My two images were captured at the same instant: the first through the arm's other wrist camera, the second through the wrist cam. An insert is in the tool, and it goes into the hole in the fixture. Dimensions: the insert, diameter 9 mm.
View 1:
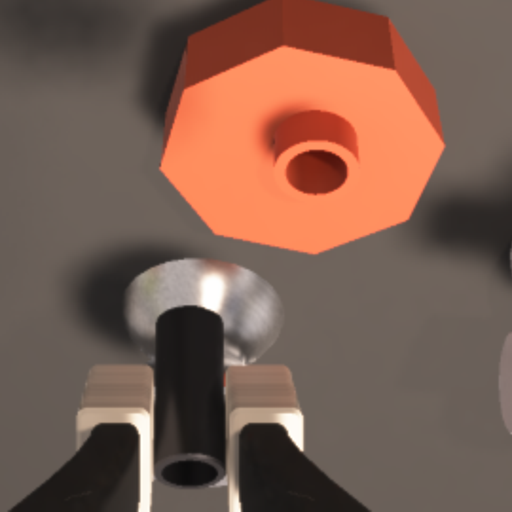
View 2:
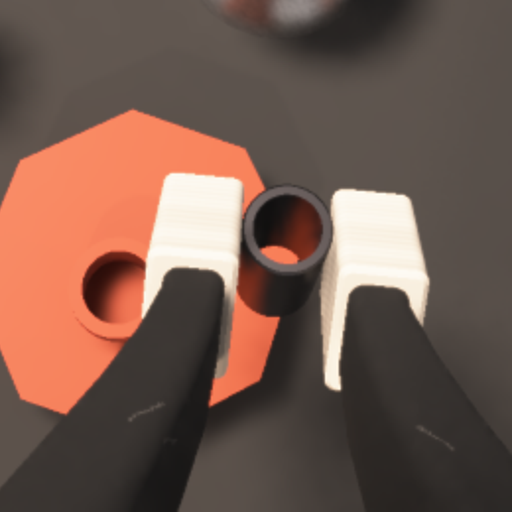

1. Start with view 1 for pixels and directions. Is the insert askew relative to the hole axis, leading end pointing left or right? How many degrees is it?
3 degrees left

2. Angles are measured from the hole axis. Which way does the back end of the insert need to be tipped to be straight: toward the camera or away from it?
The back end needs to be tipped toward the camera.

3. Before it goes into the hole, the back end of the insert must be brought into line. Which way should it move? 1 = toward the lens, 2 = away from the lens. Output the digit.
1
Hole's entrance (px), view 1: (316, 172)
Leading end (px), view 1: (189, 324)
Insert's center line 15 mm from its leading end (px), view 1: (189, 430)
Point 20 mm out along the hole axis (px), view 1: (321, 273)
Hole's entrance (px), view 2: (118, 287)
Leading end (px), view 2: (274, 276)
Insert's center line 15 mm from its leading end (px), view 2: (283, 242)
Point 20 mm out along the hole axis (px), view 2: (116, 270)
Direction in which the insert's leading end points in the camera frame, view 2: [-0.08, 0.45, 0.89]
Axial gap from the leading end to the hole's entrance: 0.030 m
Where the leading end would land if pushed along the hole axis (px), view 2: (250, 300)
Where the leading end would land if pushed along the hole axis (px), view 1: (200, 167)

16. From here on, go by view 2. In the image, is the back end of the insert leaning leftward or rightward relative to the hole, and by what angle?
Leftward, 3°

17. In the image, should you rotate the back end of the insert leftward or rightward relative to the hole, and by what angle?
Rightward, 3°

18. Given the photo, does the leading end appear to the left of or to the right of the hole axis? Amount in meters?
0.018 m right
